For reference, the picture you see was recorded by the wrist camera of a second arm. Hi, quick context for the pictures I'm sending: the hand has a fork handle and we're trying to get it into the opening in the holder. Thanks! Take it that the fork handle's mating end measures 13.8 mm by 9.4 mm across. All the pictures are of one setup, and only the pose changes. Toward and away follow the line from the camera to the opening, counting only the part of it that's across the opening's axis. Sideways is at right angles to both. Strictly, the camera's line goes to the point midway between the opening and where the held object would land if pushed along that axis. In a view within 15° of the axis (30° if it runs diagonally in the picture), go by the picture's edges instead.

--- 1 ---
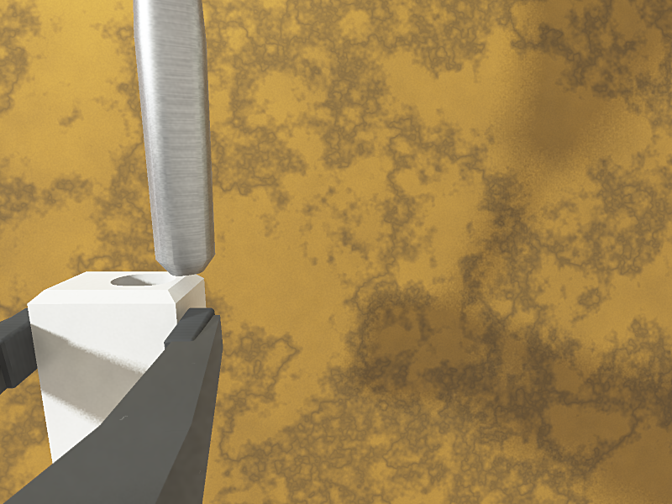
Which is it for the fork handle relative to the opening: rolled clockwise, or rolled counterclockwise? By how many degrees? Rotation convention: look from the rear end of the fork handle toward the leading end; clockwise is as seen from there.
31° counterclockwise

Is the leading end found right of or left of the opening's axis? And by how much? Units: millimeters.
10.0 mm right

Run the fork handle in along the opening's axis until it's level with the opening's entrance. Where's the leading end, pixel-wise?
(187, 279)

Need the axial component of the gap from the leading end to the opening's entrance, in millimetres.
2.2

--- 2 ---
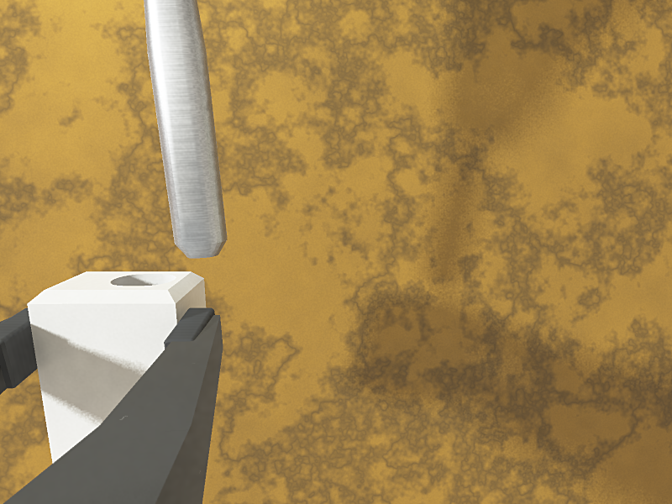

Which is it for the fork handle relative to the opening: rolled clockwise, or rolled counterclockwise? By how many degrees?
3° counterclockwise

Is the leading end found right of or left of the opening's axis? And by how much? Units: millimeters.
14.8 mm right

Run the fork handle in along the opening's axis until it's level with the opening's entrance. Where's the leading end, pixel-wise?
(204, 267)

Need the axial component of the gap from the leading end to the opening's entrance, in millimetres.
3.5

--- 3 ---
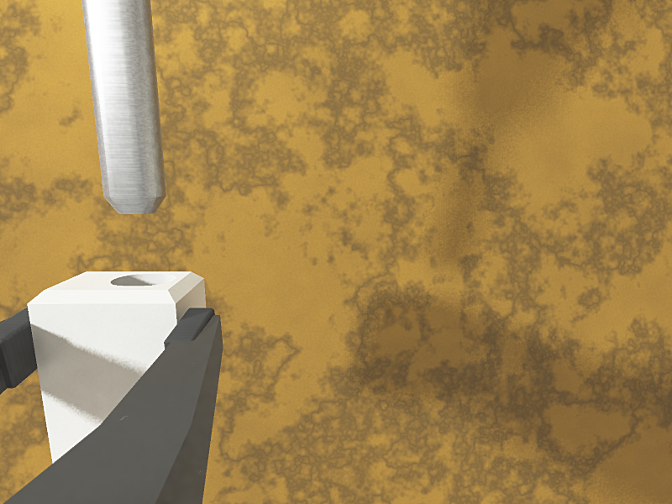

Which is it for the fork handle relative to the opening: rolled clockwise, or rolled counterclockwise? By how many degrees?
0°

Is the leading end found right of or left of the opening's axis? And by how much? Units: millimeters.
0.0 mm

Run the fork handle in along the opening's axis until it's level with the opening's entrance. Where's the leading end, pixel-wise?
(143, 279)

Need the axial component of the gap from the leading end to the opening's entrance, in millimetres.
16.5

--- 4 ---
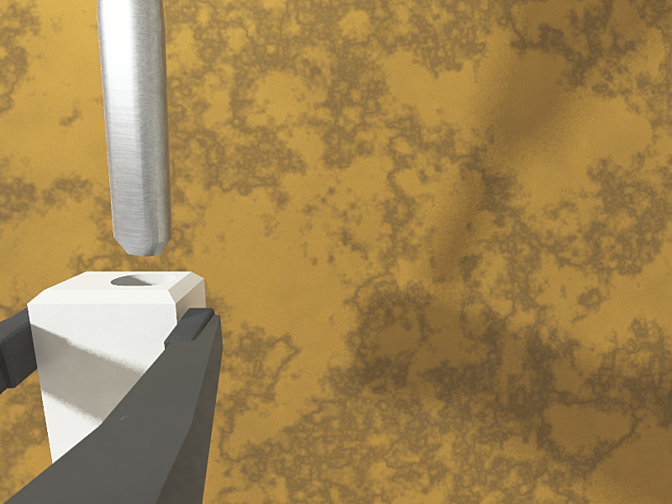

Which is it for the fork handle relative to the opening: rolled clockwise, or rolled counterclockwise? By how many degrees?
11° clockwise

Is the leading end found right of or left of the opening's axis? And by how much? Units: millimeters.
0.7 mm right

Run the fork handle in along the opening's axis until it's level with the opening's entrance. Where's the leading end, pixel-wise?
(146, 277)

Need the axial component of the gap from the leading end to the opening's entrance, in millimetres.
6.5

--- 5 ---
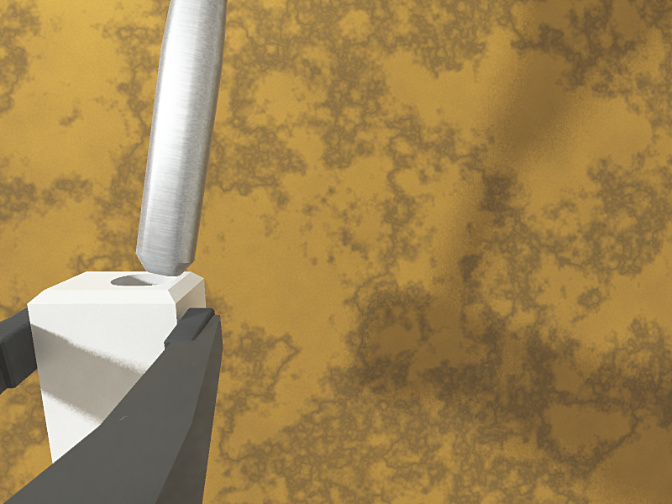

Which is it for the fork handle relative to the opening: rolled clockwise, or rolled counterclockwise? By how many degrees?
5° clockwise

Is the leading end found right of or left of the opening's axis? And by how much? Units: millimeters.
4.6 mm right

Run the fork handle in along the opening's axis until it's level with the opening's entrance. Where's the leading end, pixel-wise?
(164, 279)

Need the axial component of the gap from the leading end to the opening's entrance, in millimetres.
1.9

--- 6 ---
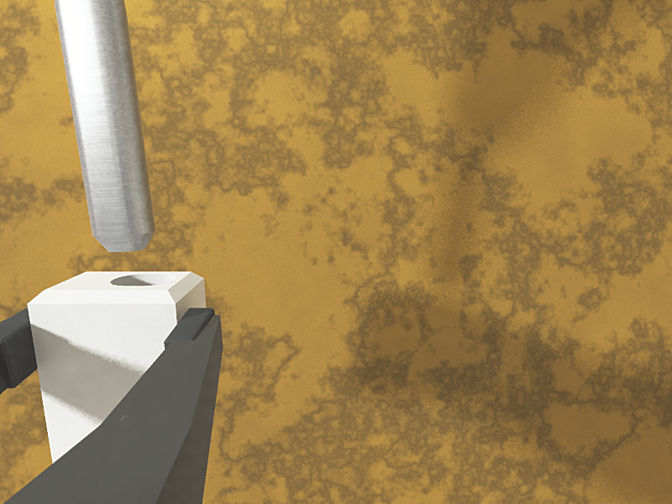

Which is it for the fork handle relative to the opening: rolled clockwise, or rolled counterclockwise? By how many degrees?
3° clockwise

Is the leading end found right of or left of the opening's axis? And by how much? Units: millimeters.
2.9 mm left

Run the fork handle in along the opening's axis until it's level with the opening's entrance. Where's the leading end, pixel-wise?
(130, 282)

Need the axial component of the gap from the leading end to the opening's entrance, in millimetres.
8.2
